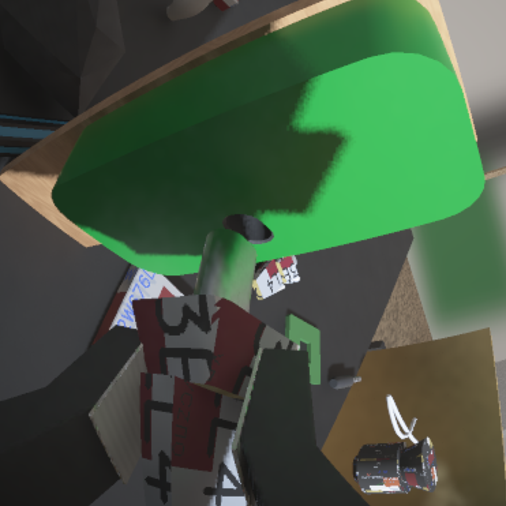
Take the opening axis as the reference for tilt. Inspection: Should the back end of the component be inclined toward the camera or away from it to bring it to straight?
The back end should be inclined 3° away from the camera.
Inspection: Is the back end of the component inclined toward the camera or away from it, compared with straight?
The back end is inclined 3° toward the camera.
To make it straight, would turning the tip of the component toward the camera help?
Yes
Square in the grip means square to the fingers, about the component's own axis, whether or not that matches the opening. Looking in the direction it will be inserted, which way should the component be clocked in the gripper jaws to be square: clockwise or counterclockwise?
Clockwise
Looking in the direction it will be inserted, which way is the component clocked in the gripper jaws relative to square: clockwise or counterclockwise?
Counterclockwise
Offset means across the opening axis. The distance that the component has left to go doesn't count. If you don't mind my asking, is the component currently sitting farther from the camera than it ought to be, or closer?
closer
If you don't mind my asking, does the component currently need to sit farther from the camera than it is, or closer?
farther
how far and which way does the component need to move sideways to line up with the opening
3.1 mm right
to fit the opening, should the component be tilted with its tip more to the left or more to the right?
left
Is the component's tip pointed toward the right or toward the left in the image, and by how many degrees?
Toward the right, 3°
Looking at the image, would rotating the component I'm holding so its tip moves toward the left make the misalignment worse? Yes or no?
No
